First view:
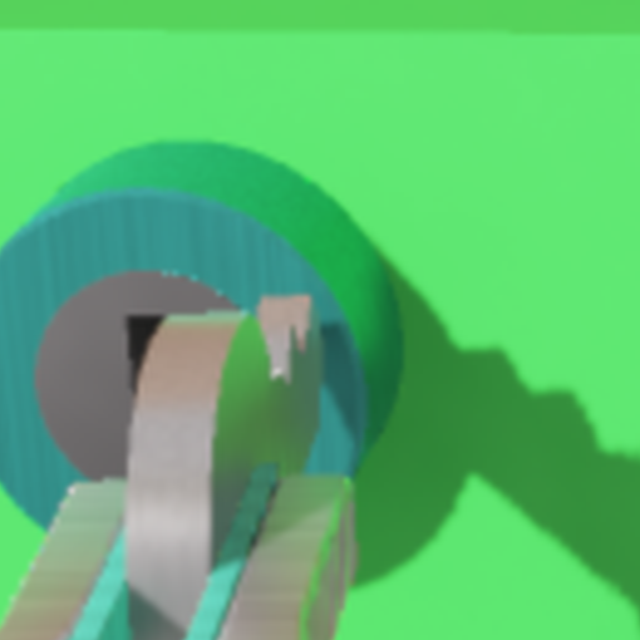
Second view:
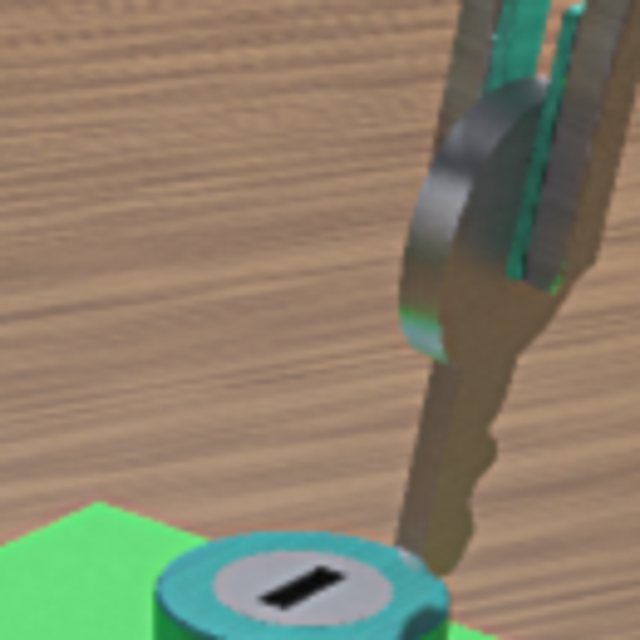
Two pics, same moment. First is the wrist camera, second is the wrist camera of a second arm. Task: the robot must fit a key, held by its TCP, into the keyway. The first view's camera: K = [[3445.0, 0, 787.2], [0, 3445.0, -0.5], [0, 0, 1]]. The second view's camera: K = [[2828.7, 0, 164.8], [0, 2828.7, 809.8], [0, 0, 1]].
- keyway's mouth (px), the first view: [158, 390]
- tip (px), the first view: [296, 337]
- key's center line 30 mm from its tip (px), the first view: [210, 550]
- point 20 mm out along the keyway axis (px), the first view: [41, 534]
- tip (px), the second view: [431, 569]
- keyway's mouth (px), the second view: [302, 588]
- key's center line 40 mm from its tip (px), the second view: [534, 93]
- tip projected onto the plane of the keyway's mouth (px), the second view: [428, 602]
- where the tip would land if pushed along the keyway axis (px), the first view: [310, 318]
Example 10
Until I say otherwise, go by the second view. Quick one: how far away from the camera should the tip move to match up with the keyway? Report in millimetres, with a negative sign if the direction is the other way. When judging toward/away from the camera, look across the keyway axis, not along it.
1.4
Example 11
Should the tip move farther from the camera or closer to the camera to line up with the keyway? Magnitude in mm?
farther, 1.4 mm
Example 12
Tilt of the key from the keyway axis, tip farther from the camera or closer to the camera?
farther
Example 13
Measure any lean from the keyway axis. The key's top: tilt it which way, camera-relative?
Away from the camera.
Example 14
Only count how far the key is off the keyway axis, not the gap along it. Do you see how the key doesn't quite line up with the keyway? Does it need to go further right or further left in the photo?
It needs to go further left.
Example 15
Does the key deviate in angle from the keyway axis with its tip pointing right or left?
left
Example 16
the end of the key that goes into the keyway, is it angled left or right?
left
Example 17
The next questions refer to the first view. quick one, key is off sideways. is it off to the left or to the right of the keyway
to the right
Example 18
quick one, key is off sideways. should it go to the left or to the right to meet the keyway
to the left
